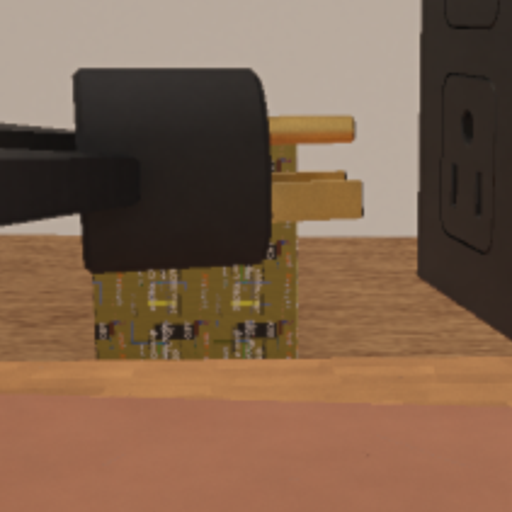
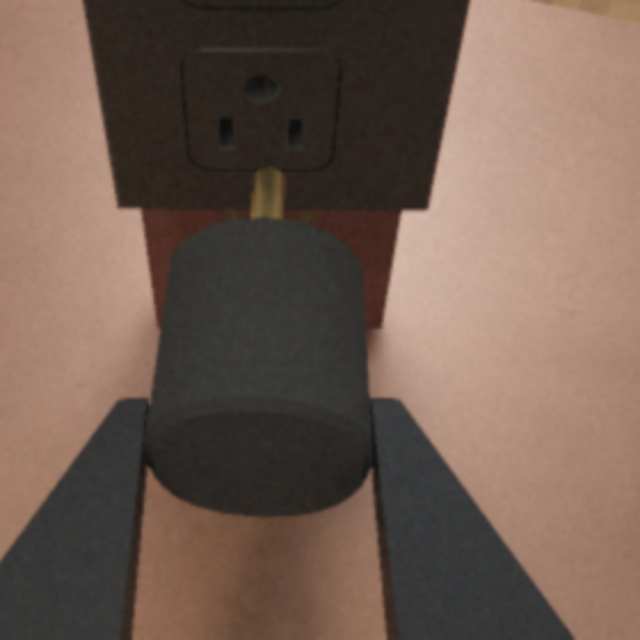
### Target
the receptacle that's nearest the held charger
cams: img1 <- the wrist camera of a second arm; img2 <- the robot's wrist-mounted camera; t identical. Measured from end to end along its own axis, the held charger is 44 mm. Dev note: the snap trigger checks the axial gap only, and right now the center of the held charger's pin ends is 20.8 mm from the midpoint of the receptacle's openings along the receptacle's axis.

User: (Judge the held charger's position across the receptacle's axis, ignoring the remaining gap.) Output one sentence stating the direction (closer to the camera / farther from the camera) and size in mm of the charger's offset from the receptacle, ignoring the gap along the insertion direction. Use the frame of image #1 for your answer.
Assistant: The charger is 1.4 mm closer to the camera.
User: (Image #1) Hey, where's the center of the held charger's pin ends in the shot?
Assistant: [353, 163]
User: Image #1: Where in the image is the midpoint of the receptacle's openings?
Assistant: [466, 161]
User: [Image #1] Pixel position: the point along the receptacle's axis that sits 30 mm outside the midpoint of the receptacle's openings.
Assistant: [298, 163]
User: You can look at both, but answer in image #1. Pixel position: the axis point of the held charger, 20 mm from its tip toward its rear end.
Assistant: [233, 167]
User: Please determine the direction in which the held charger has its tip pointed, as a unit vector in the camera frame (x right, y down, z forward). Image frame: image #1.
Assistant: [0.94, -0.06, 0.34]
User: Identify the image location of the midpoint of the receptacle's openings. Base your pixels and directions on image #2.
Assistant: [261, 113]
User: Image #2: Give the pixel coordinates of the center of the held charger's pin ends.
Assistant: [269, 200]
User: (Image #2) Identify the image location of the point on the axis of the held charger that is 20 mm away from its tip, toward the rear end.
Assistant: [264, 305]
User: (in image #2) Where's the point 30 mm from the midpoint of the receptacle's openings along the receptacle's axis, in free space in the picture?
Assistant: [259, 245]
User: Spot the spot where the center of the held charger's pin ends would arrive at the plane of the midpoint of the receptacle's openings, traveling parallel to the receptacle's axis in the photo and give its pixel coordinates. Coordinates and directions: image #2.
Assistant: [268, 113]
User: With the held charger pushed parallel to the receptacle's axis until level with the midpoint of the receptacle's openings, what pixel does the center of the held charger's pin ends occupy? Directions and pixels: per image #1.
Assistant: [469, 162]
